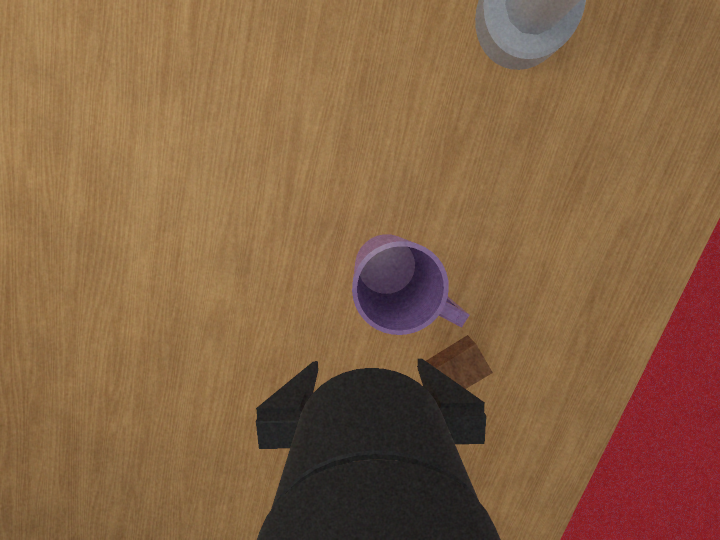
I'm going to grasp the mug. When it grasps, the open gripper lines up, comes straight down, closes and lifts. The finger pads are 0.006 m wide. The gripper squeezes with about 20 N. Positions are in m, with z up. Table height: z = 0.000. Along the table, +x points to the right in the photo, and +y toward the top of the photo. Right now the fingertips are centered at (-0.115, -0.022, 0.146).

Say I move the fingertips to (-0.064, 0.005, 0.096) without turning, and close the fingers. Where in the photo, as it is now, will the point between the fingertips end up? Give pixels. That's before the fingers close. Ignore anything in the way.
(433, 296)

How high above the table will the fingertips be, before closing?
0.096 m

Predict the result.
It's held firmly, and lifts cleanly.

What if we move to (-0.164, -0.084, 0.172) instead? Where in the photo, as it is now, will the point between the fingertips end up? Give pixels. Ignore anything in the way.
(276, 499)

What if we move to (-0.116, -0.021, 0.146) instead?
(367, 363)
